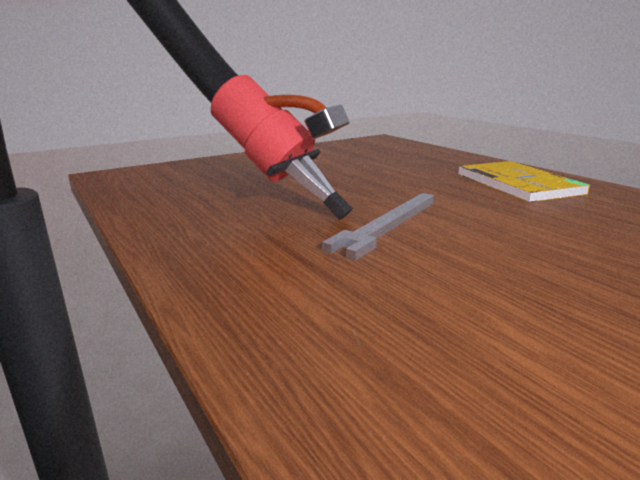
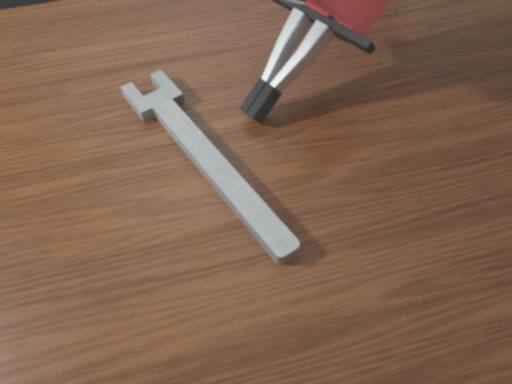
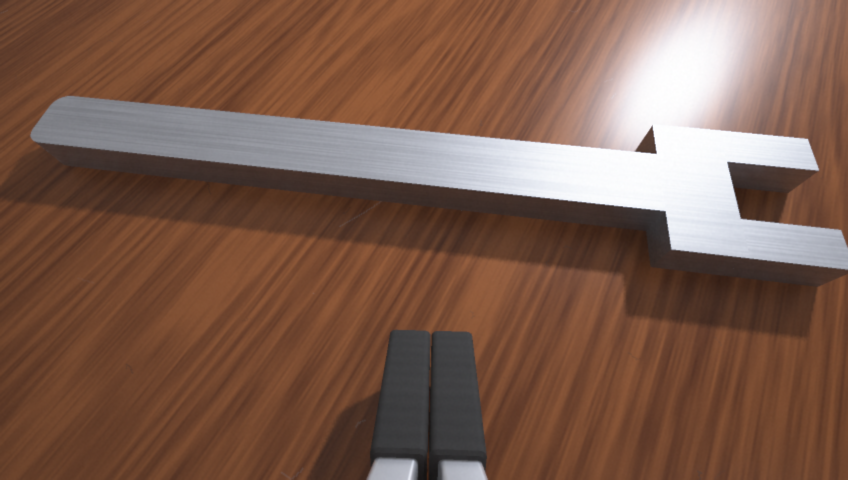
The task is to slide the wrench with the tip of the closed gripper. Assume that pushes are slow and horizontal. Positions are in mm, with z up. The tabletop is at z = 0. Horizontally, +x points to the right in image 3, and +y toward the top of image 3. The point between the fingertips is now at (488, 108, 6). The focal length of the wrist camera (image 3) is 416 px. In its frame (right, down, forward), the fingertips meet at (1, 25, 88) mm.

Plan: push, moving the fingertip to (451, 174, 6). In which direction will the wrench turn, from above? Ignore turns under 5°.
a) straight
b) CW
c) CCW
b

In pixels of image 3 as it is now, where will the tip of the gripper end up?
(300, 120)

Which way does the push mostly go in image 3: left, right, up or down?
up

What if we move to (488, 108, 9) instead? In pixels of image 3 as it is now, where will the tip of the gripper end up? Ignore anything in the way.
(430, 354)

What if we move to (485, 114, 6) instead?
(416, 328)

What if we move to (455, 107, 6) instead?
(277, 359)
